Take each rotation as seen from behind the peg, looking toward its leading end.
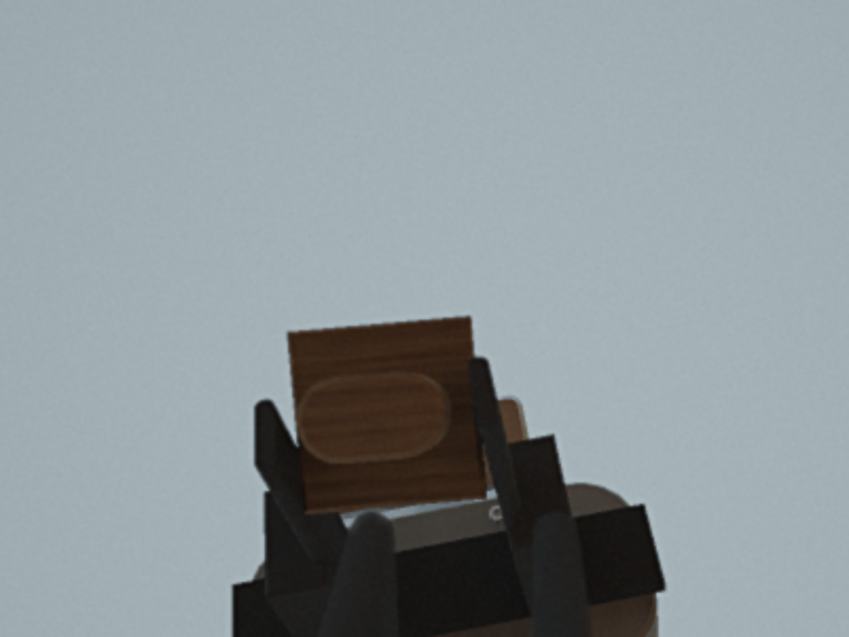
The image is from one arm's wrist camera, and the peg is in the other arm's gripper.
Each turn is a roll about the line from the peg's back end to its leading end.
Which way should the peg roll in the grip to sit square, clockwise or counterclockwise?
Clockwise

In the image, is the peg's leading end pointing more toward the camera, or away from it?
Toward
